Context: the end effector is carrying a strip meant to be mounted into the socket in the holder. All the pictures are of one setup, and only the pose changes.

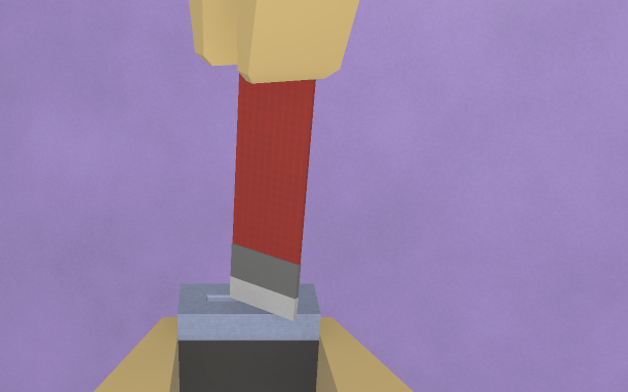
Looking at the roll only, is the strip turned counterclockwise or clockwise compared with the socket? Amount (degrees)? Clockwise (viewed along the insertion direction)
38 degrees clockwise

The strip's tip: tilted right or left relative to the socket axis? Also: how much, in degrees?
2 degrees left

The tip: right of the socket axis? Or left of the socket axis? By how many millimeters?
2.4 mm right

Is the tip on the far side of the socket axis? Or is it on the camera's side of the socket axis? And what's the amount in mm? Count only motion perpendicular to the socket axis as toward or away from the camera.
4.2 mm to the camera's side

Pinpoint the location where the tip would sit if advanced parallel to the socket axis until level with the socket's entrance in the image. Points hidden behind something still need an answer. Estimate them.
[262, 309]

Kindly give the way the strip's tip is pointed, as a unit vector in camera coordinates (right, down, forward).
[-0.03, 0.89, 0.46]

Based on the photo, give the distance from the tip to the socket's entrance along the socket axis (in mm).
0.3

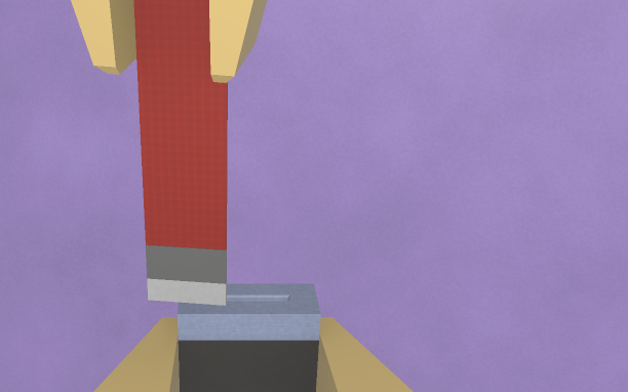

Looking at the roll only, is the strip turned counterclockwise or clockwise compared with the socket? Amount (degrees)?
8 degrees clockwise

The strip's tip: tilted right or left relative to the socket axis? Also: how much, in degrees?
0 degrees

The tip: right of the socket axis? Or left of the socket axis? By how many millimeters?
10.3 mm left

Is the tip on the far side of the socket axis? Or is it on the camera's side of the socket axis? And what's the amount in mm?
4.9 mm to the camera's side

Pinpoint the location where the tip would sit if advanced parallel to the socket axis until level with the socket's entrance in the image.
[187, 311]

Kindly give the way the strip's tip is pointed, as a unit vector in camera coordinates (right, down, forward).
[0.00, 0.87, 0.49]

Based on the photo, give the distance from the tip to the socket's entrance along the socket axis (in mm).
1.9

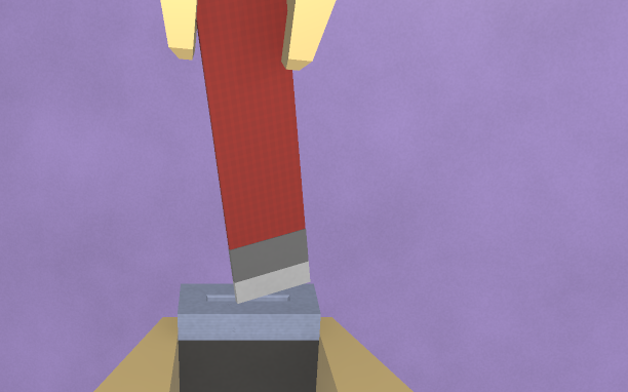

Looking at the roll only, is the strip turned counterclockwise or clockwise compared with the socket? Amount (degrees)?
19 degrees counterclockwise

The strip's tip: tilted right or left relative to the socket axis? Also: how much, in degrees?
7 degrees right

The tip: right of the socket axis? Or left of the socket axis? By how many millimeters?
4.2 mm right

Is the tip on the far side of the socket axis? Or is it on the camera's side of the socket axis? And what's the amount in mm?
3.8 mm to the camera's side

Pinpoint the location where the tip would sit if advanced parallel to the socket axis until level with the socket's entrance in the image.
[272, 308]

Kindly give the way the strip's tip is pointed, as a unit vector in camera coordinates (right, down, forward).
[0.13, 0.83, 0.54]

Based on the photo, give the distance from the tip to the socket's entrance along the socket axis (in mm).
3.3

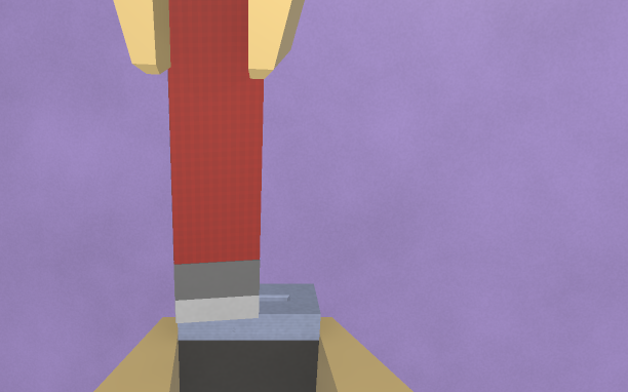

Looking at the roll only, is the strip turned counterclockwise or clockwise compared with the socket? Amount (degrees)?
8 degrees counterclockwise

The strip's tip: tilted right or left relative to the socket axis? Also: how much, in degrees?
0 degrees

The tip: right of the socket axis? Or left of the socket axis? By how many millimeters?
5.1 mm left

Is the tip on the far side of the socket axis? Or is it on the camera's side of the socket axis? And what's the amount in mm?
12.7 mm to the camera's side

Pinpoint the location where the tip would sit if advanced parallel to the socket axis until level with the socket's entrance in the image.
[217, 333]

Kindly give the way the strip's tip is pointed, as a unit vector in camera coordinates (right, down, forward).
[0.00, 0.89, 0.46]

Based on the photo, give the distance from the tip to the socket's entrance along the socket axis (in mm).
2.6

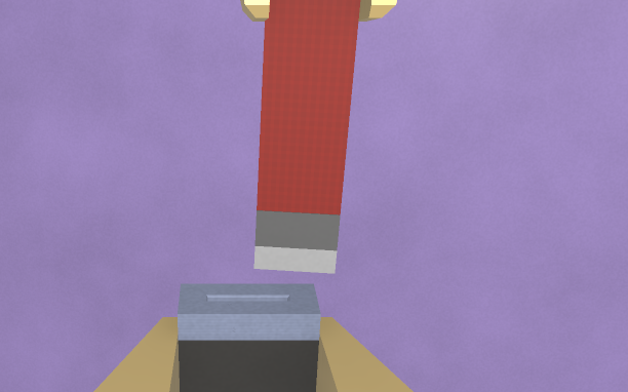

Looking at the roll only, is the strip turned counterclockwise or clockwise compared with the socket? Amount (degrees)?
6 degrees clockwise

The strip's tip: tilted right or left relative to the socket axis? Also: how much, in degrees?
1 degree left

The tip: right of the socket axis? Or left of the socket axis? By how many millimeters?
7.6 mm right

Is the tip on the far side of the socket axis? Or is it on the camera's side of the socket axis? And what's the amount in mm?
4.6 mm to the camera's side

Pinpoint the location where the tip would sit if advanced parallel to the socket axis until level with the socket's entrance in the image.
[292, 311]

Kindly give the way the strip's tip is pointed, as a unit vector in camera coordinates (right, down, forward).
[-0.02, 0.89, 0.46]

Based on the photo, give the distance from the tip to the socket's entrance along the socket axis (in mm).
7.7

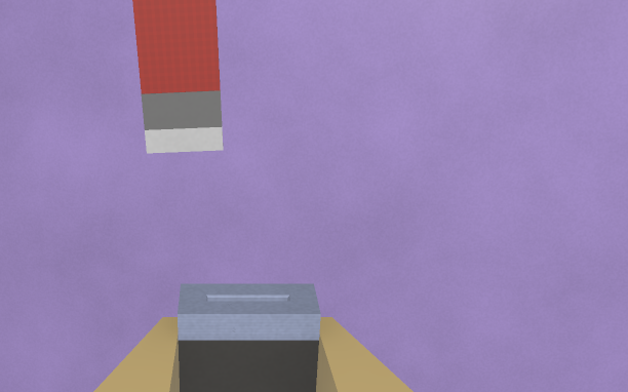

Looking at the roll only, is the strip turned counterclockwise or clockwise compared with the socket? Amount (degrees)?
1 degree clockwise

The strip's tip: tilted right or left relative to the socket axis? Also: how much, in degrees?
3 degrees right

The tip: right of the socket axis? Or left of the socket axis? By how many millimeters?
10.8 mm left

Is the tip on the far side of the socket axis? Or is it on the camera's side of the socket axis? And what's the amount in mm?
10.6 mm to the far side

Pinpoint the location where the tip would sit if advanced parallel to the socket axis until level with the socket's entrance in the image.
[187, 272]

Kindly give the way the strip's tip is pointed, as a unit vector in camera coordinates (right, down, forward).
[0.05, 0.89, 0.46]

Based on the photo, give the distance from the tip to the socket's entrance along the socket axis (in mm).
22.9
